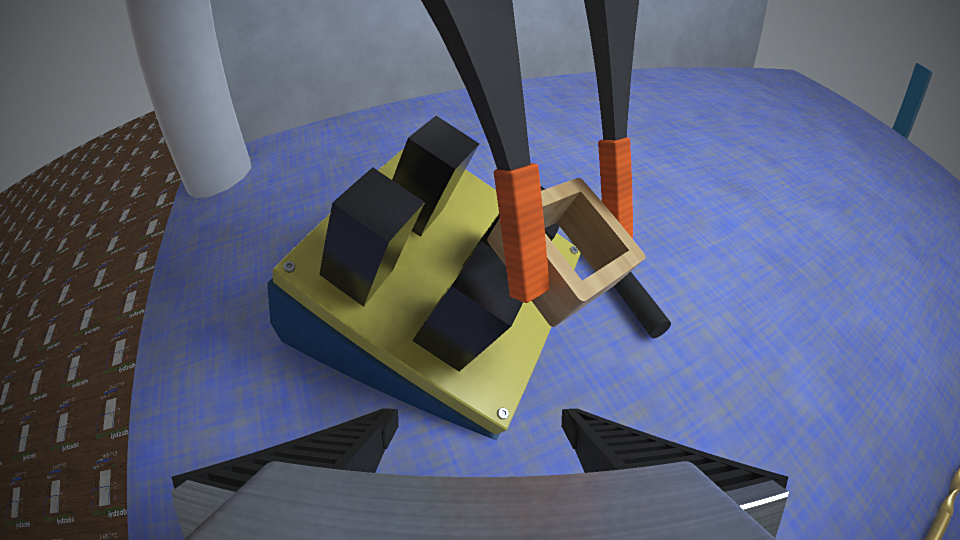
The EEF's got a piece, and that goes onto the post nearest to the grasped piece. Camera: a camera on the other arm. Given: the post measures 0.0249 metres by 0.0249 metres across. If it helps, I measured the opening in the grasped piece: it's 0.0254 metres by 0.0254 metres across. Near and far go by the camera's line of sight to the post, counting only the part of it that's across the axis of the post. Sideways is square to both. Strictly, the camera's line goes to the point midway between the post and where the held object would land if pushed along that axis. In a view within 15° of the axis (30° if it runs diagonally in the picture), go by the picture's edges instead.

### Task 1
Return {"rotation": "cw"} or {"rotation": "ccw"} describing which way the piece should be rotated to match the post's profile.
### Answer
{"rotation": "ccw"}
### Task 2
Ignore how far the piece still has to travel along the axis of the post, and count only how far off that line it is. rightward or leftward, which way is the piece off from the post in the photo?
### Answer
rightward
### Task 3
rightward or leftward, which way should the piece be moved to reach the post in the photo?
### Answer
leftward
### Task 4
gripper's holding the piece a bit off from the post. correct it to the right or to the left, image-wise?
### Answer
to the left
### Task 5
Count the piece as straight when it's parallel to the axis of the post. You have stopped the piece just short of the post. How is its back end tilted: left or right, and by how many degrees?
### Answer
Left, 3°
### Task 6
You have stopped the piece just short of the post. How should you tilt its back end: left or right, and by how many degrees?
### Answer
Right, 3°
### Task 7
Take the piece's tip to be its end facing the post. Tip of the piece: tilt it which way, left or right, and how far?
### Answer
3° to the left
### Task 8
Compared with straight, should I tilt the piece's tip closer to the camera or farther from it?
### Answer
Closer to the camera.
